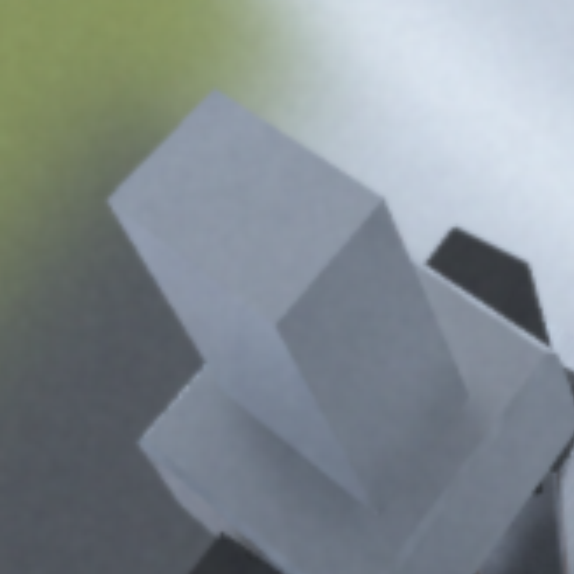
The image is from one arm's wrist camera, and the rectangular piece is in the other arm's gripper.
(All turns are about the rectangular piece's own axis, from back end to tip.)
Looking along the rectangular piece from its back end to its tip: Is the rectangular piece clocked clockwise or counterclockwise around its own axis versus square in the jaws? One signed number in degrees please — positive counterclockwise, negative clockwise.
6
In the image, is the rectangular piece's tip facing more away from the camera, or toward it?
Toward
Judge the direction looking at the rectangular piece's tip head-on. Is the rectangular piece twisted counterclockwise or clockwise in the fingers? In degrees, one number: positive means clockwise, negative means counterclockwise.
6
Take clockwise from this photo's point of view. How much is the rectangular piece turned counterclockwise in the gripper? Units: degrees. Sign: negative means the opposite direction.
-6
